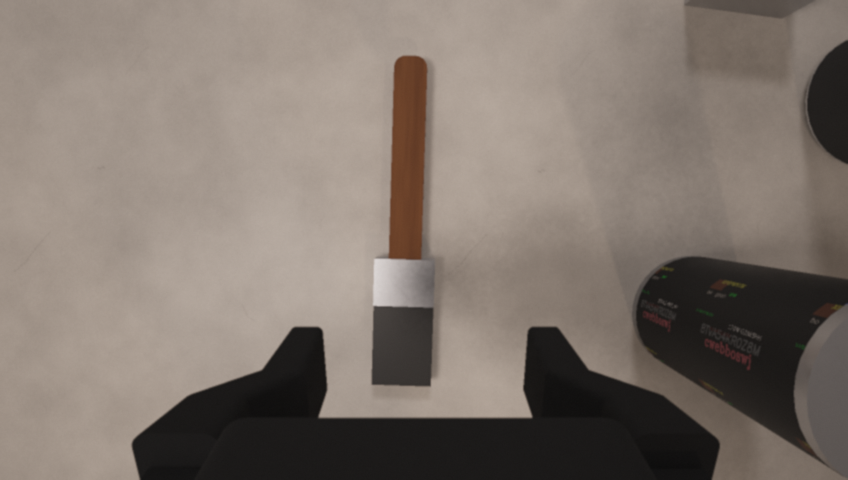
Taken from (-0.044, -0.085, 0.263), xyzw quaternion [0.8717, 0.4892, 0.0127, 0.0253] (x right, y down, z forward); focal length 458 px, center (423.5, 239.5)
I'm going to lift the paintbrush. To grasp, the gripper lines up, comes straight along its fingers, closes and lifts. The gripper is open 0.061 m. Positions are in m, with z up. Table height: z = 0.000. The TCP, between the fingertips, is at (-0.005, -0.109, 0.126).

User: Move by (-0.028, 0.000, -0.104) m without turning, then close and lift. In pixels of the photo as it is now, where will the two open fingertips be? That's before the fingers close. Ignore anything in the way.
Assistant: (340, 253) and (455, 253)

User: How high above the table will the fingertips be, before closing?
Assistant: 0.022 m

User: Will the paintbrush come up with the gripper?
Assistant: No.
